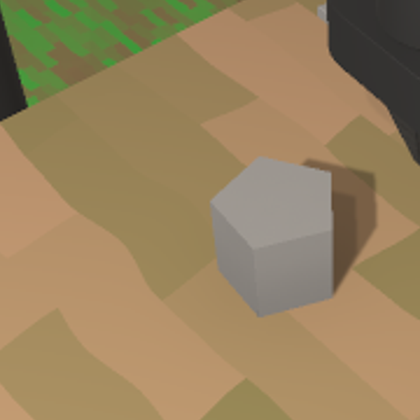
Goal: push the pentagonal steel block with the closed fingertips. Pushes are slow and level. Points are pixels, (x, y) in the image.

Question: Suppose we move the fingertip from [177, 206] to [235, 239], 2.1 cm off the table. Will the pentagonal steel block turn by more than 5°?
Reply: Yes
